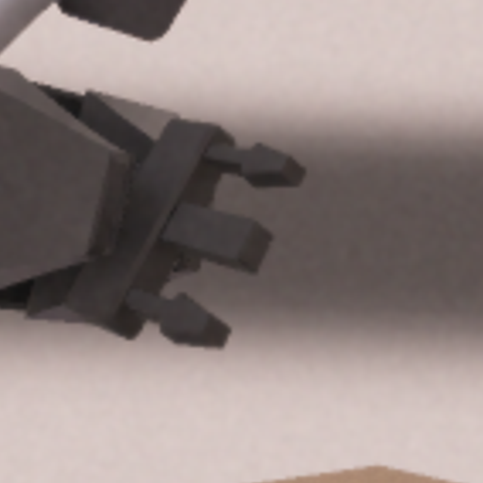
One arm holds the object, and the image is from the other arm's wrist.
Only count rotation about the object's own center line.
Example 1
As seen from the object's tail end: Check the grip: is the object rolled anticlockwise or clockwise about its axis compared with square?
Anticlockwise
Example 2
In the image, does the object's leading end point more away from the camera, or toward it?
Toward
